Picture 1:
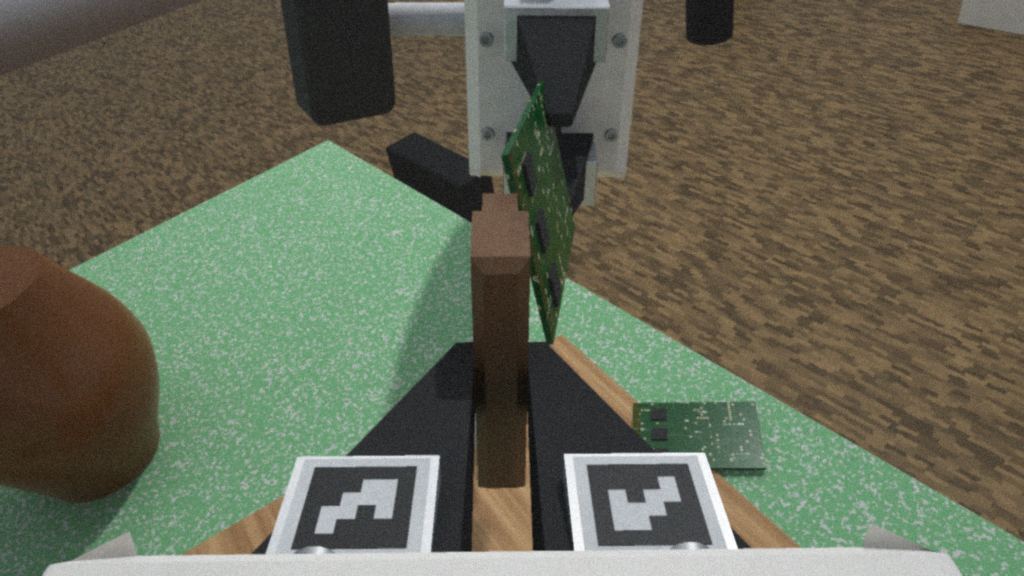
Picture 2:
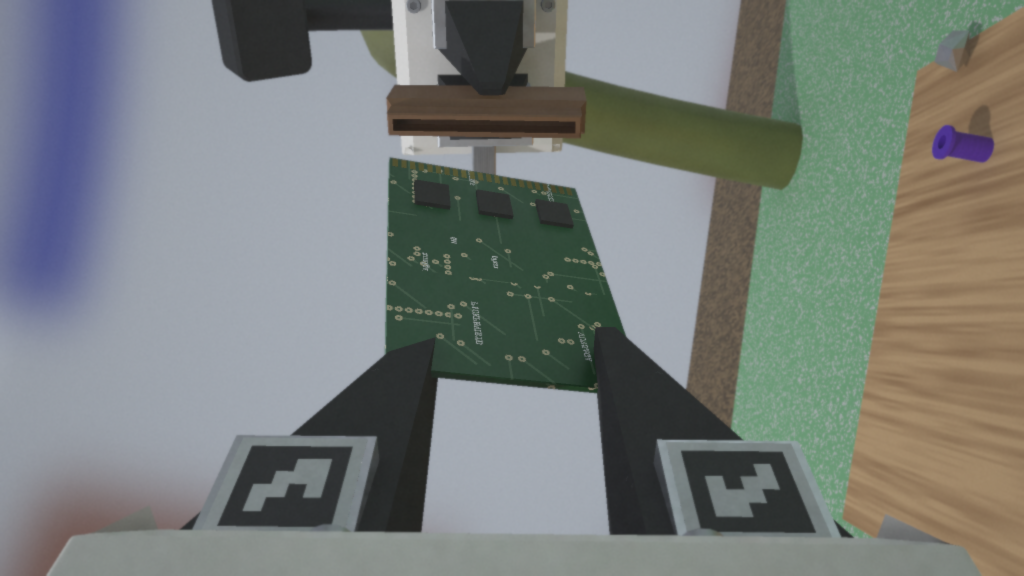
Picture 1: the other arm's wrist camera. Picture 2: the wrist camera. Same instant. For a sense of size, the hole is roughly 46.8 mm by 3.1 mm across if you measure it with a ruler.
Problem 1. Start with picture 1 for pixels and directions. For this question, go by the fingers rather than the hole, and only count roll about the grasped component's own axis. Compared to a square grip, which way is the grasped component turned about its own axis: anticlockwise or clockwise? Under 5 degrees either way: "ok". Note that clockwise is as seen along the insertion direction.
clockwise
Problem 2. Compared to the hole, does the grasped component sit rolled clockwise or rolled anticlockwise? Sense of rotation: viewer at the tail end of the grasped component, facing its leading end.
clockwise
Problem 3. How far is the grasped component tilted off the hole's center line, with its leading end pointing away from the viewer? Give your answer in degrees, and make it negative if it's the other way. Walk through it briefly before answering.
Leading end at [528, 255]
50 mm back along its center line: [551, 177]
If it were straight, that would be at [522, 151]
The difference has a component of 25.3 px away from the viewer
At about 3.34 px/mm, that's 25.3 / 3.34 = 7.6 mm
Its tail end leans asin(7.6 / 50) = 9° that way, so its leading end points toward the viewer
Answer: -9
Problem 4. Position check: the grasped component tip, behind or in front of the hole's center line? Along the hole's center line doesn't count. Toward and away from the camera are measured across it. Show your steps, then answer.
Picture 1: leading end at [528, 255], hole at [500, 305]
Picture 2: leading end at [484, 175], hole at [484, 126]
Let g be the gap along the axis, d the offset away from picture 1's camera, and s the offset to the right in picture 1
s ≈ 6.0 mm
In picture 1 it looks 10.6 mm out along the axis: 0.61 g - 0.79 d + 0.03 s = 10.6
In picture 2 it looks 2.4 mm across the axis (right is positive): 0.99 d + 0.17 s = 2.4
Solving: g = 18.9 mm, d = 1.4 mm
Answer: behind
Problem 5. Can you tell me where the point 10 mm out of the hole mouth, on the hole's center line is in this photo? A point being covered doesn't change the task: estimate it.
[500, 275]
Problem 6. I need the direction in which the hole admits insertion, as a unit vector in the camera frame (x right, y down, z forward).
[0.02, 0.59, -0.80]
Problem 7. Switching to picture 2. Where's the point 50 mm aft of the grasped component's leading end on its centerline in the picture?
[508, 312]
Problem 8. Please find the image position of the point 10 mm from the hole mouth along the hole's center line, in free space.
[481, 138]
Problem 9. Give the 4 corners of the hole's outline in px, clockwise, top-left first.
[392, 118], [576, 121], [575, 133], [393, 130]
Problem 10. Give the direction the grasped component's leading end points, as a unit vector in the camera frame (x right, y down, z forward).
[-0.12, -0.63, 0.77]
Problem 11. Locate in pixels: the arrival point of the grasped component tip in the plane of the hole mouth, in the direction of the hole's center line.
[489, 149]
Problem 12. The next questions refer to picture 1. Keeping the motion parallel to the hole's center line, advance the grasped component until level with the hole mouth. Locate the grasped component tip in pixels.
[531, 310]
